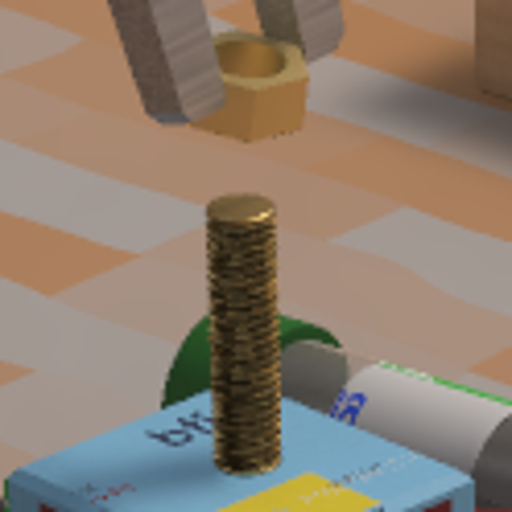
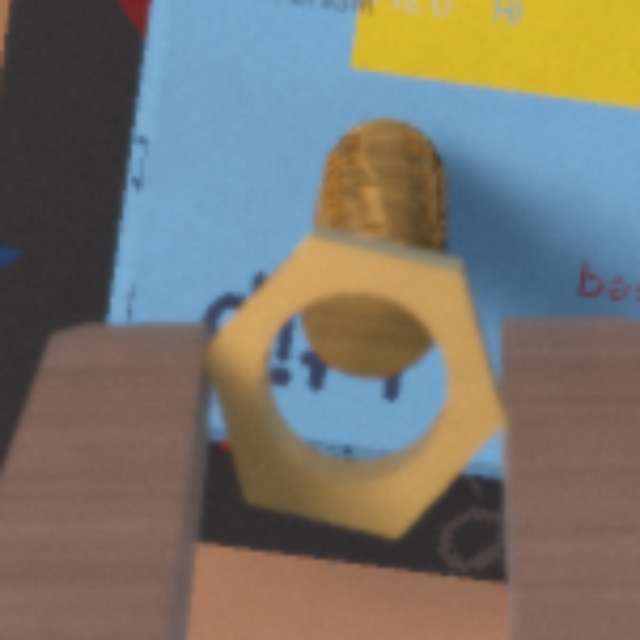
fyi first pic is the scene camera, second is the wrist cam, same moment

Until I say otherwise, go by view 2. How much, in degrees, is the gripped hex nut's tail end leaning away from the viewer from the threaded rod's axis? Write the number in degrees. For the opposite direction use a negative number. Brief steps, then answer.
Leading end at [360, 368]
10 mm back along its center line: [346, 407]
If it were straight, that would be at [350, 452]
The difference has a component of 43.0 px toward the viewer
At about 28.68 px/mm, that's 43.0 / 28.68 = 1.5 mm
Its tail end leans asin(1.5 / 10) = 9° that way, so its leading end points away from the viewer
=> -9
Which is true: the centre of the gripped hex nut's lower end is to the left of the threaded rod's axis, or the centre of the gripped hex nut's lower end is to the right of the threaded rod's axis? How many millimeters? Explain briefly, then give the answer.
Leading end at [360, 368], threaded rod at [371, 310]
Gap along the axis ≈ 8.2 mm
Pushed straight on, it lands at [366, 309]
Its miss has a component of 5.0 px to the left
Scale that way ≈ 24.99 px/mm
Offset = 5.0 / 24.99 = 0.2 mm
=> 0.2 mm left
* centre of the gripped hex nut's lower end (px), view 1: [239, 114]
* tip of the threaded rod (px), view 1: [240, 206]
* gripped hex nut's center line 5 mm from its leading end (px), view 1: [246, 60]
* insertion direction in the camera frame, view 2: [-0.03, -0.08, 1.00]
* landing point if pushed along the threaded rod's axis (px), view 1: [242, 205]
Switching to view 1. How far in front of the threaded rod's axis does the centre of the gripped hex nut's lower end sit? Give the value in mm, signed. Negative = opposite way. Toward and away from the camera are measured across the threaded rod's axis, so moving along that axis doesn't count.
-0.1
